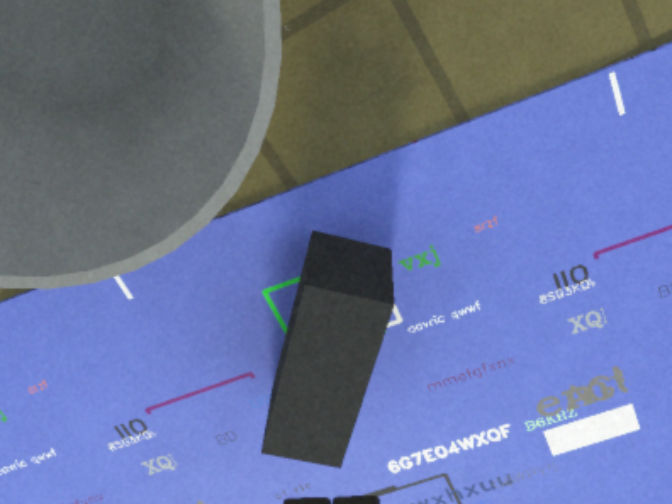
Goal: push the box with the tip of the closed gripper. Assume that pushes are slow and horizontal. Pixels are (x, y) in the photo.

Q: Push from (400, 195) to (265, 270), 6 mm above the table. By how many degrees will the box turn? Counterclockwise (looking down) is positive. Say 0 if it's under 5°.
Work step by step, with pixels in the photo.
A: In the photo, it goes mostly left.
The center of mass is at (326, 350). Projected to the push's height, it's at (328, 330).
The push's line passes above the center of mass.
Pushing left, above the center of mass, turns it counterclockwise.
Answer: 40
